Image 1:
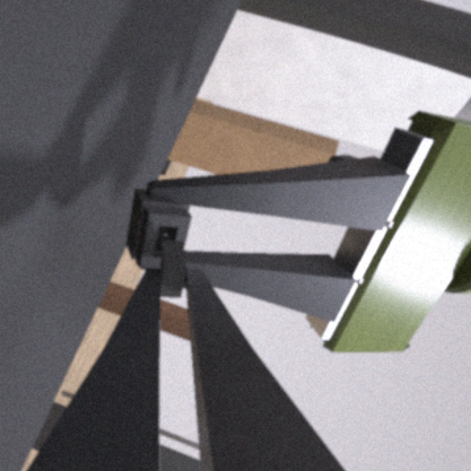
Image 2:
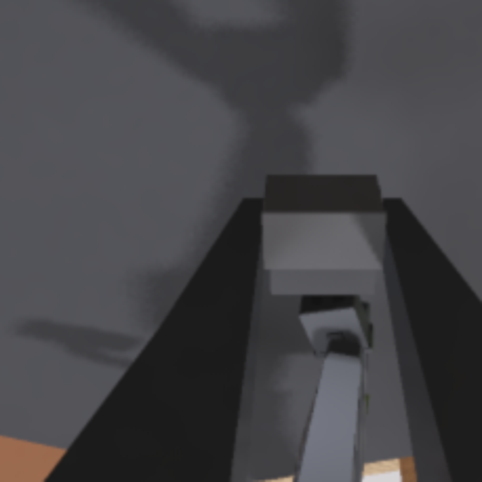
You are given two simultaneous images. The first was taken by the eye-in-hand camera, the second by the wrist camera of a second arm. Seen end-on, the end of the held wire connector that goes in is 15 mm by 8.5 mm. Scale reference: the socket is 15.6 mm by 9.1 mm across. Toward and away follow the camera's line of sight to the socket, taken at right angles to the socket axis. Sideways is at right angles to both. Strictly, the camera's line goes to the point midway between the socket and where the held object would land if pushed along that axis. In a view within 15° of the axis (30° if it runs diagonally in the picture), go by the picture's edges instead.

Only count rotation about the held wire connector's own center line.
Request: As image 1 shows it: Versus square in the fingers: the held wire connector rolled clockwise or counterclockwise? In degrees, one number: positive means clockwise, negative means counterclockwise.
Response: 4.7
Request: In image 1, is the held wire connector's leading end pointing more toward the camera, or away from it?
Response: Away
